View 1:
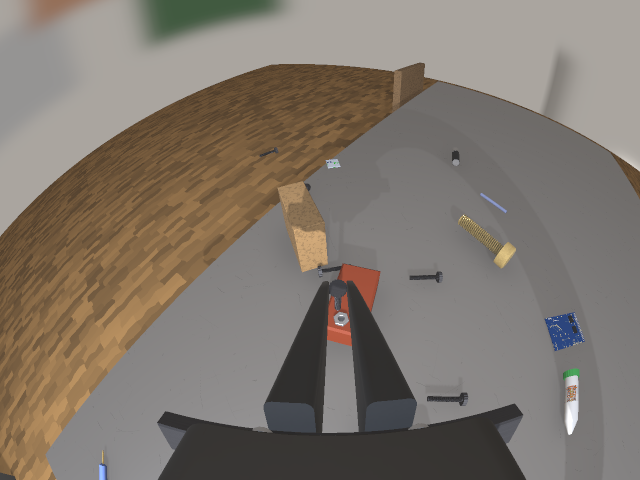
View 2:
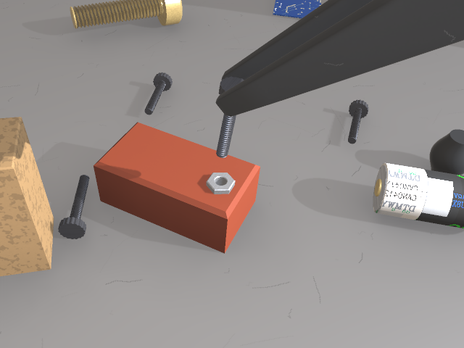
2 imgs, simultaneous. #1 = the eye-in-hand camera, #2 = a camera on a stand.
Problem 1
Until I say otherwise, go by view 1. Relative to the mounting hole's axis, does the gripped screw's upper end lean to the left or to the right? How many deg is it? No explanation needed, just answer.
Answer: Right, 1°

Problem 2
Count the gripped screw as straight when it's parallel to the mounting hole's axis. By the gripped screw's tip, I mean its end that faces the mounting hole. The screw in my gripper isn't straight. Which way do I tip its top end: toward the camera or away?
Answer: Away from the camera.

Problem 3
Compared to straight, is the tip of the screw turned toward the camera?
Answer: No

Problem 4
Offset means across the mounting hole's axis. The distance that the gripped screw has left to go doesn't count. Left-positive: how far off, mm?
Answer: 2.6 mm

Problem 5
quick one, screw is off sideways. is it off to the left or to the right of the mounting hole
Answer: to the left

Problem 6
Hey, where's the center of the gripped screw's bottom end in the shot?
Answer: [337, 307]

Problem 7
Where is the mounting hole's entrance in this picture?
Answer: [341, 318]

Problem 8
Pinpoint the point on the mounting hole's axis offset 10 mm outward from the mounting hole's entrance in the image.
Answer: [341, 312]

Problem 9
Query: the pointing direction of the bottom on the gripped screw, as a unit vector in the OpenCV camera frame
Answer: [0.05, 0.58, 0.81]

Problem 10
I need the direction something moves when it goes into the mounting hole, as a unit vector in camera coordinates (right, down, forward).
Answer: [0.06, 0.66, 0.75]

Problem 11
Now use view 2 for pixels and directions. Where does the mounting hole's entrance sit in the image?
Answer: [220, 180]

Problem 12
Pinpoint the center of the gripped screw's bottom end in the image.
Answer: [221, 154]

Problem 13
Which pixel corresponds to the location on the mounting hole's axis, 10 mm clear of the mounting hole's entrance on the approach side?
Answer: [221, 164]

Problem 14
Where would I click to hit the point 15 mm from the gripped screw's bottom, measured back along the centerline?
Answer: [227, 126]

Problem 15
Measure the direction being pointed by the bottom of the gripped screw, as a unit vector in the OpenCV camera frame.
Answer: [-0.17, 0.70, 0.70]

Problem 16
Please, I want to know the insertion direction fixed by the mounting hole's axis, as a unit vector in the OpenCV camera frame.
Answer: [-0.06, 0.71, 0.70]

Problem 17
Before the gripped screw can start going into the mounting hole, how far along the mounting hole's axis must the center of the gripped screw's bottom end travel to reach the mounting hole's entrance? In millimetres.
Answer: 18.5 mm

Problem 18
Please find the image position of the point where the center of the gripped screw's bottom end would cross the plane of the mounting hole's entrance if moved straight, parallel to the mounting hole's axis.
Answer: [219, 184]

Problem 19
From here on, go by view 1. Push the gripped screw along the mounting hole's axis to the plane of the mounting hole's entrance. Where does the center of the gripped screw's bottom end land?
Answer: [338, 318]
